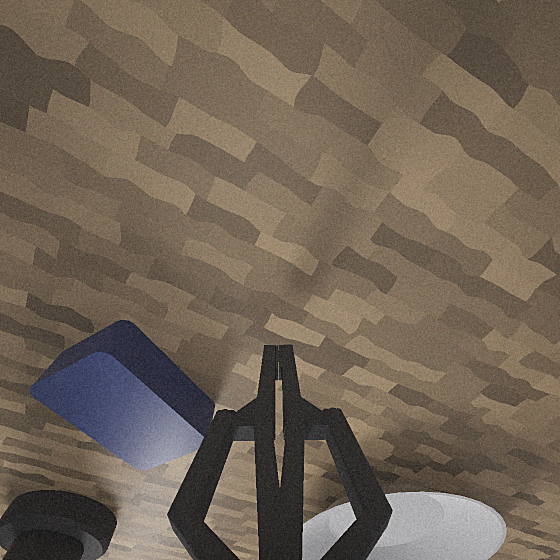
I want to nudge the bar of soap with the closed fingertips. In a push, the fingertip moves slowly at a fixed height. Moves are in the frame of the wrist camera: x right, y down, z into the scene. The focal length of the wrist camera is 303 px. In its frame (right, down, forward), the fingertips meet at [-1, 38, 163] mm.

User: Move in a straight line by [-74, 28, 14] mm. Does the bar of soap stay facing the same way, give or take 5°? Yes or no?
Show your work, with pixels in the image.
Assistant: The push goes from [278, 351] to [152, 393].
In the image, it goes mostly left.
The center of mass is at [134, 400].
The push's line passes through the center of mass.
Pushing left, through the center of mass, slides it with almost no turn.
Answer: Yes
